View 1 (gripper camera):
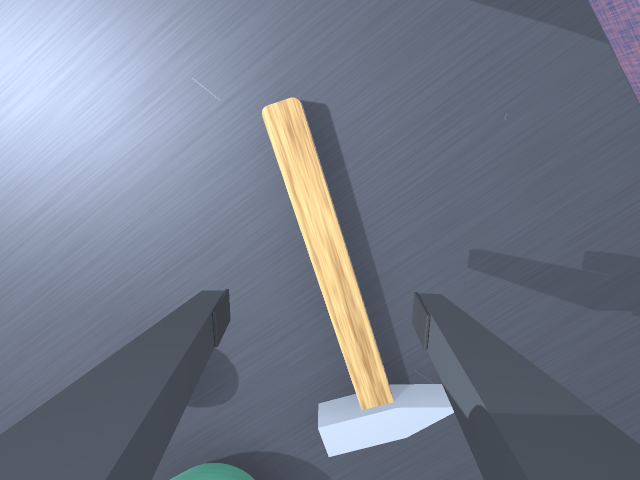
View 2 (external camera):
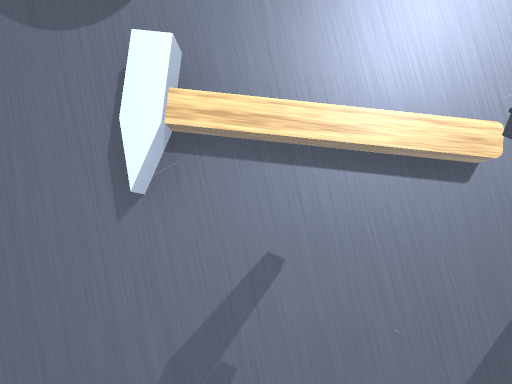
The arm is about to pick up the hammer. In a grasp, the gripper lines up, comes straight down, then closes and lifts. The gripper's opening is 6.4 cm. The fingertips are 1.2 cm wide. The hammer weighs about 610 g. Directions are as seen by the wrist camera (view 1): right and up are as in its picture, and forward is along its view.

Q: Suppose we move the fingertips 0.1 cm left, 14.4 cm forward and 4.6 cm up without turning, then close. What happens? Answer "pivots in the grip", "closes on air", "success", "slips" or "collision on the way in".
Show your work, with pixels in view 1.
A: Open fingertips: (273, 206) and (364, 207)
Their height above the table: 0.5 cm
Way in: clear.
The fingers overlap it by 1.6 cm from their tips.
Width at the pads: 3.0 cm
Once gripped, the pads press on it about 15° from head-on.
Weight: about 610 g
Center of mass: (371, 399), 15.7 cm horizontally from the middle of where it's gripped
That's more twist than the pads can resist.
Answer: pivots in the grip

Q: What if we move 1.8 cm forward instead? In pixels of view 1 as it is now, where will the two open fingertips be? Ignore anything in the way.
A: (239, 297) and (402, 300)
